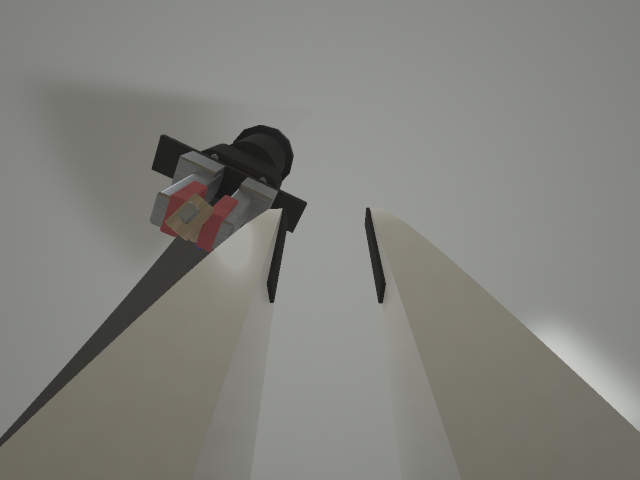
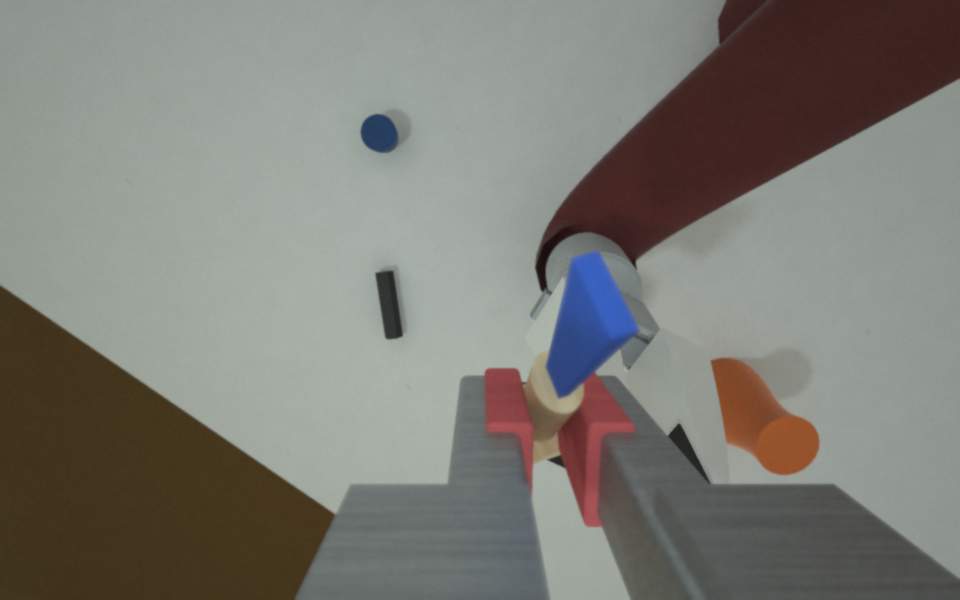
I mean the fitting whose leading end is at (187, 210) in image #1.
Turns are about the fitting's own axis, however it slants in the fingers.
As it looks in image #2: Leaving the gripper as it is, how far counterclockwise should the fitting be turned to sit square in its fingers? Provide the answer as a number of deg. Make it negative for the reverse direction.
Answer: -18
